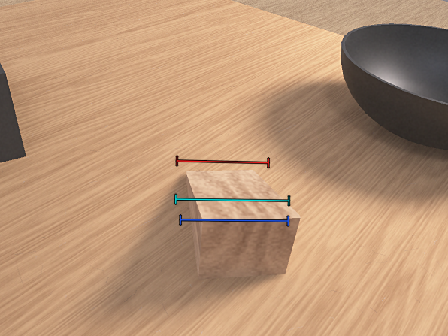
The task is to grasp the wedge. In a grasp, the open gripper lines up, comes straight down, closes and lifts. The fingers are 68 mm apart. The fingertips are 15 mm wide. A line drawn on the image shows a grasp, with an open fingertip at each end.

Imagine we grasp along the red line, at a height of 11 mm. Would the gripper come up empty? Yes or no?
Yes
